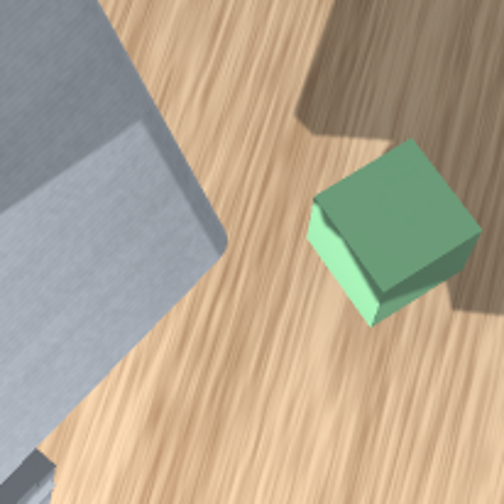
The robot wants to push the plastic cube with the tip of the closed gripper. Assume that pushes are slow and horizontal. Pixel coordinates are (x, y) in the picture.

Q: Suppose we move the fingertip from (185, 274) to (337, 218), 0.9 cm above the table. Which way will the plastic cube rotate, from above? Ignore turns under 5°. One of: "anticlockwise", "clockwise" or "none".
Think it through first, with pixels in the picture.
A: In the picture, it goes mostly right.
The center of mass is at (390, 234). Projected to the push's height, it's at (389, 239).
The push's line passes above the center of mass.
Pushing right, above the center of mass, turns it clockwise.
Answer: clockwise
